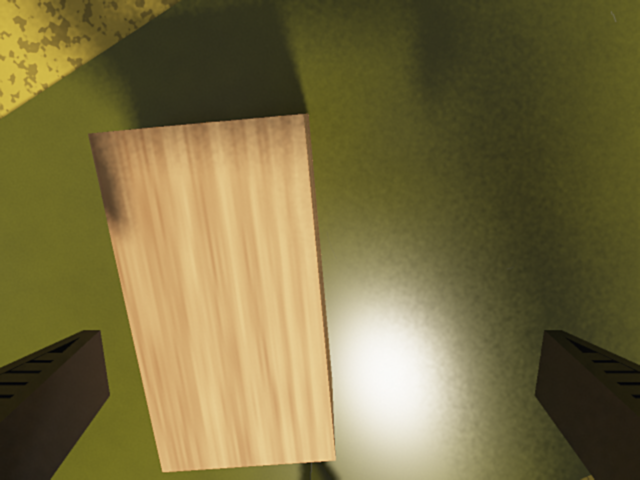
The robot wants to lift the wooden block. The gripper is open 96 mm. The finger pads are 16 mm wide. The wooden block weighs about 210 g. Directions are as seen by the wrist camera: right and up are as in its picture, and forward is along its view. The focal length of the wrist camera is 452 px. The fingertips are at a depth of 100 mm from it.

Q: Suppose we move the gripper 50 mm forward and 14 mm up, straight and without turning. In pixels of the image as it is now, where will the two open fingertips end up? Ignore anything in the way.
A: (177, 280) and (466, 279)

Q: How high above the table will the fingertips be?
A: 38 mm

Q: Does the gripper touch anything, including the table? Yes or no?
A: Yes

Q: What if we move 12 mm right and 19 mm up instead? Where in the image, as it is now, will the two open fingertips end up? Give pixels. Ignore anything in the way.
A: (157, 279) and (591, 279)

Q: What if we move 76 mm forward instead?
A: (197, 310) and (444, 310)
